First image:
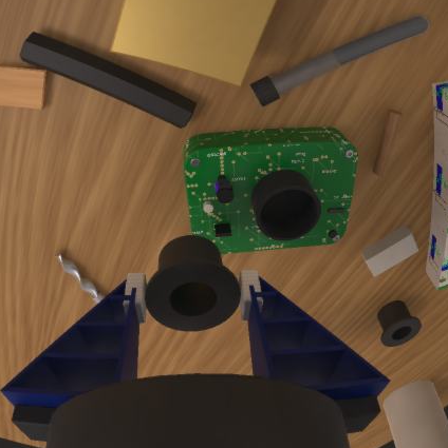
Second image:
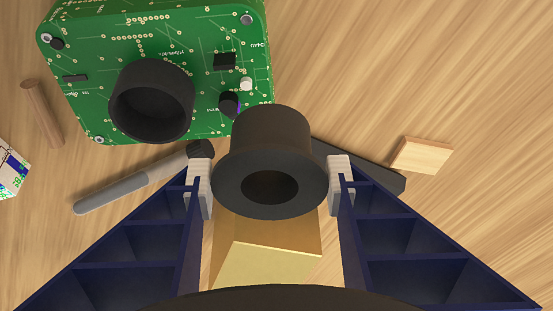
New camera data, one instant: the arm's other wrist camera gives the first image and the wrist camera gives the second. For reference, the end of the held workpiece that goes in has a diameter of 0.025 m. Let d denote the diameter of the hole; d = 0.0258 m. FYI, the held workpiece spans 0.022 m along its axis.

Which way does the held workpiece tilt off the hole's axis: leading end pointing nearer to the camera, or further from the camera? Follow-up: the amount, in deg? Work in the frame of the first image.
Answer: 3° further
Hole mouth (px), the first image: [289, 215]
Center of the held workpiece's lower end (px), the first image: [190, 261]
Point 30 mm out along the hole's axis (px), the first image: [307, 260]
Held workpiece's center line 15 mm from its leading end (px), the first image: [192, 286]
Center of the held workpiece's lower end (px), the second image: [271, 132]
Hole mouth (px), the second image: [150, 115]
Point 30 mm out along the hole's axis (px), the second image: [132, 178]
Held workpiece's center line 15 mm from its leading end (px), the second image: [270, 169]
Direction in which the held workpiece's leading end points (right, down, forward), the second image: [0.01, -0.76, 0.65]
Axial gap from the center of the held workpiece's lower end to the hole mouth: 18.9 mm
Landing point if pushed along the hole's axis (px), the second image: [270, 95]
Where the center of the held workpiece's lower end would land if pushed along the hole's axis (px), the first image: [189, 232]
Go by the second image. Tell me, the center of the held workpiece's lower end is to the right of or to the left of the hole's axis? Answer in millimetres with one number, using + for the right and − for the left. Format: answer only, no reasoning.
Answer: 40.6
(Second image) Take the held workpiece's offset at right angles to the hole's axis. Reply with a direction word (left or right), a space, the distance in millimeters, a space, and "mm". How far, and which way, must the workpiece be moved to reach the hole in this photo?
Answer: left 40.6 mm
